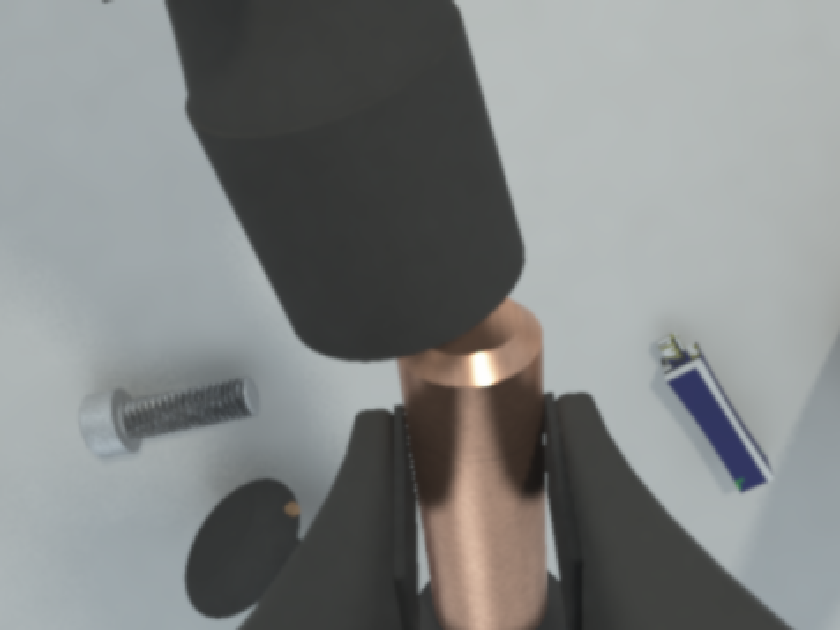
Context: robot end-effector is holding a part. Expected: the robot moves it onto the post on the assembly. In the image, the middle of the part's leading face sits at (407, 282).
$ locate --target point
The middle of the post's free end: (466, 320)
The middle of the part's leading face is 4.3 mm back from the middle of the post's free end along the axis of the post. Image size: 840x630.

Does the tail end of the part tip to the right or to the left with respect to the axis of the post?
Left

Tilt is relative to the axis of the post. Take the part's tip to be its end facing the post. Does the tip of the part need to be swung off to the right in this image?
No.

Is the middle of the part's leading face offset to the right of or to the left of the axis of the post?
Left

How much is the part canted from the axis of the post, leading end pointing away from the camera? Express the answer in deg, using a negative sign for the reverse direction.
-1

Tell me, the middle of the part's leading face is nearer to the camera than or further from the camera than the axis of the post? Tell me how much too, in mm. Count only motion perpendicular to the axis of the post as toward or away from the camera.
Further, 0.9 mm

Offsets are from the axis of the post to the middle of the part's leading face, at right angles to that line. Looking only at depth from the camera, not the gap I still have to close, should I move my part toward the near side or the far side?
Toward the near side.

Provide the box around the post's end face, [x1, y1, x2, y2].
[412, 288, 521, 355]

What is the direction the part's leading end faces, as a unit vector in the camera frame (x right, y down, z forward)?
[0.24, 0.65, 0.72]

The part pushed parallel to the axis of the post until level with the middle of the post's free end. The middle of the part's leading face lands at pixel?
(412, 320)

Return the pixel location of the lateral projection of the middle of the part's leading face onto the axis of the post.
(463, 282)

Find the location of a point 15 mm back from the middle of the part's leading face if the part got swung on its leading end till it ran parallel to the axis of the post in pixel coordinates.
(386, 129)

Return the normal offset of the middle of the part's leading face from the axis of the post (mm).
5.3 mm
